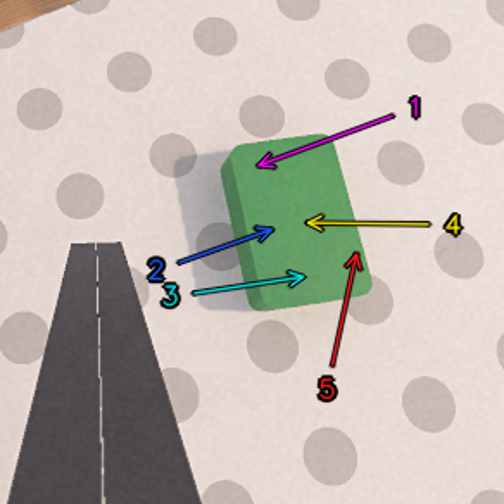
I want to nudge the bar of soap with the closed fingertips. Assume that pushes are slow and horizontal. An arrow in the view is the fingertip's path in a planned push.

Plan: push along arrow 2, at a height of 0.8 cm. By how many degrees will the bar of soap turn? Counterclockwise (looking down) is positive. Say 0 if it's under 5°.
0
